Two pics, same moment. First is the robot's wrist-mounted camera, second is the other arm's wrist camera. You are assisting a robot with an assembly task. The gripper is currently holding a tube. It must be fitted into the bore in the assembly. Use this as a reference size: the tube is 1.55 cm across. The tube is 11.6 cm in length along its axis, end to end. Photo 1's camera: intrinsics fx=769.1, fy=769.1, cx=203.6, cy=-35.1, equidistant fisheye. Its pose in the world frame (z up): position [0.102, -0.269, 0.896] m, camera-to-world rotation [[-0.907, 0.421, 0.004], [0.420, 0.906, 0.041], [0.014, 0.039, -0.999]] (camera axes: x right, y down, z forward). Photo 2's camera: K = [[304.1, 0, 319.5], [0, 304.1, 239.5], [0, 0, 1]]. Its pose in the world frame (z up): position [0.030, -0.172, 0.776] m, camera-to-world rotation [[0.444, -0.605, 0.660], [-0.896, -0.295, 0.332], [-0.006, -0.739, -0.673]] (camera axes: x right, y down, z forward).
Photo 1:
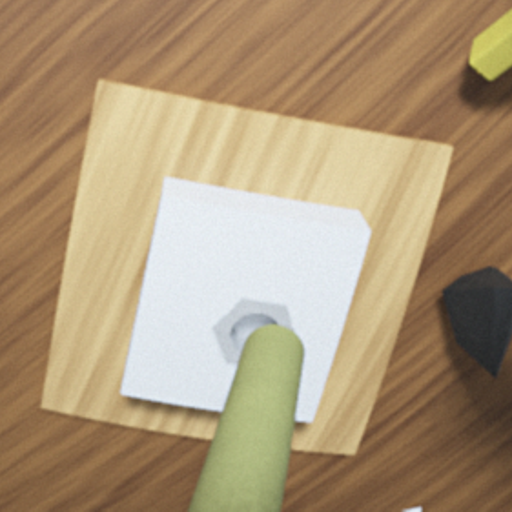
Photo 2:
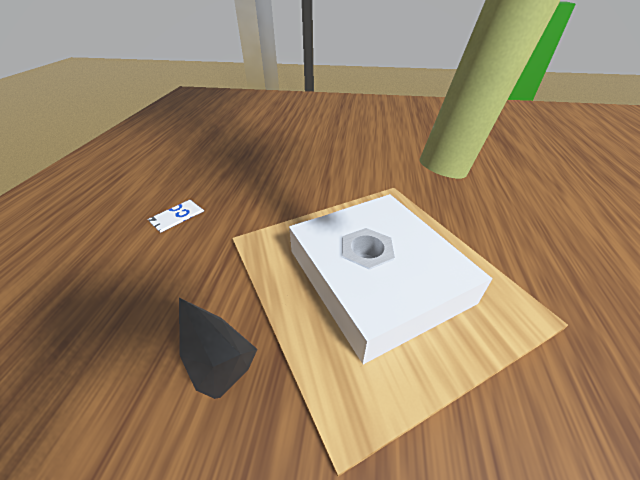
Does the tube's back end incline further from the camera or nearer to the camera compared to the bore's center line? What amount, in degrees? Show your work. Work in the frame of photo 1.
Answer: Tip at (273, 351)
50 mm back along its center line: (246, 464)
If it were straight, that would be at (298, 477)
The difference has a component of 18.3 px nearer to the camera
At about 3.75 px/mm, that's 18.3 / 3.75 = 4.9 mm
Its back end leans asin(4.9 / 50) = 6° that way, so its tip points further from the camera
=> 6° nearer
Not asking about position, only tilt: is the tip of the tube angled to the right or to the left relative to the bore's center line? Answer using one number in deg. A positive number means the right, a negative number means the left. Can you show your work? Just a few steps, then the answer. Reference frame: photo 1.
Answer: Tip at (273, 351)
50 mm back along its center line: (246, 464)
If it were straight, that would be at (298, 477)
The difference has a component of 48.4 px to the left
At about 5.3 px/mm, that's 48.4 / 5.3 = 9.1 mm
Its back end leans asin(9.1 / 50) = 10° that way, so its tip points to the right
=> 10
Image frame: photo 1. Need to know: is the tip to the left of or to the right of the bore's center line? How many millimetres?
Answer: 4.3 mm right
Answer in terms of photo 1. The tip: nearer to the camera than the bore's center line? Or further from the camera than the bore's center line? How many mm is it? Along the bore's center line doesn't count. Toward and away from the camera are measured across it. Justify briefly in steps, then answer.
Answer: Photo 1: tip at (273, 351), bore at (255, 334)
Photo 2: tip at (442, 166), bore at (367, 246)
Let g be the gap along the axis, d the offset away from photo 1's camera, and s the offset to the right in photo 1
s ≈ 4.3 mm
In photo 1 it looks 5.1 mm out along the axis: 0.5 g + 0.86 d - 0.01 s = 5.1
In photo 2 it looks 28.8 mm out along the axis: 0.73 g + 0.34 d - 0.59 s = 28.8
Solving: g = 55.0 mm, d = -26.0 mm
=> 26.0 mm nearer
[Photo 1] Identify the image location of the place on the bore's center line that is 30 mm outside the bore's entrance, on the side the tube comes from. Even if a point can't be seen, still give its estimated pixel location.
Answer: (263, 383)
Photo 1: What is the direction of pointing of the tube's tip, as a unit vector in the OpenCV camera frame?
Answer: [0.18, 0.03, 0.98]
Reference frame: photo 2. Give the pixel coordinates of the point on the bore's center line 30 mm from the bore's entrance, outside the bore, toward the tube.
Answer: (374, 195)
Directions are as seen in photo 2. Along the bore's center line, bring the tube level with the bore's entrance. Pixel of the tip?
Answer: (410, 277)
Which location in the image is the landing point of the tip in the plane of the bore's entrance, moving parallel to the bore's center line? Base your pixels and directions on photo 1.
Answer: (256, 263)
